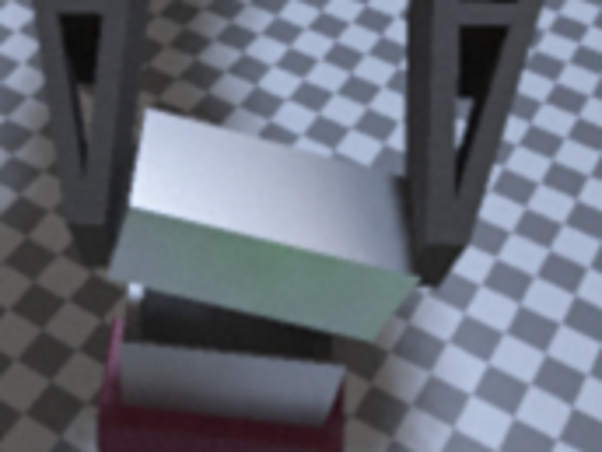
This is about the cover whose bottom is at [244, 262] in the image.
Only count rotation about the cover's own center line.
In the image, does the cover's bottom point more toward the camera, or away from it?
away
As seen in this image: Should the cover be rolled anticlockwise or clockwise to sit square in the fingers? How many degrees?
clockwise, 1°
